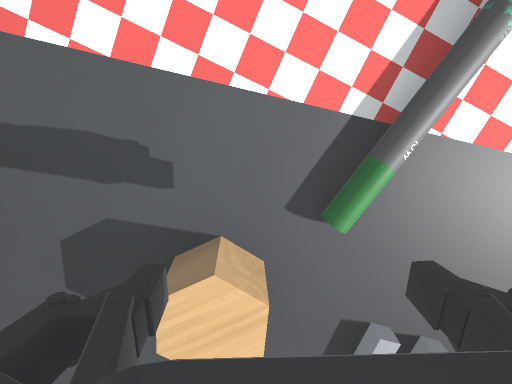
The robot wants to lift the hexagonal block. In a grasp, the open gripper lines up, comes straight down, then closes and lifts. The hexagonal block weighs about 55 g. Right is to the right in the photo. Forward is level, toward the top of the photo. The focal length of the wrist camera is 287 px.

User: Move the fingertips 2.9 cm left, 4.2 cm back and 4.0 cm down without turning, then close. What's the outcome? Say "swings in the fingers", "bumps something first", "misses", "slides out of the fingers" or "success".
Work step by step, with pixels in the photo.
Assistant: Open fingertips: [138, 307] and [299, 304]
Their height above the table: 2.6 cm
Way in: clear.
The fingers overlap it by 1.4 cm from their tips.
Width at the pads: 5.3 cm
Once gripped, the pads press on it head-on.
Weight: about 55 g
Center of mass: [215, 302], 0.3 cm horizontally from the middle of where it's gripped
The pads can hold that.
Answer: success

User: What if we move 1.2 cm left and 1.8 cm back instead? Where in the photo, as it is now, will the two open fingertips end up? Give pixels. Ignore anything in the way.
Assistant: [137, 325] and [367, 320]

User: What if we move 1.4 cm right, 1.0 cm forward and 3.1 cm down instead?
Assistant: [216, 218] and [405, 217]

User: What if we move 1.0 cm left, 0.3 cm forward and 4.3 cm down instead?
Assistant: [168, 222] and [339, 221]

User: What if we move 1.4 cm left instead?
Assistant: [125, 282] and [367, 279]

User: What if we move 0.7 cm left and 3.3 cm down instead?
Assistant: [171, 238] and [354, 236]
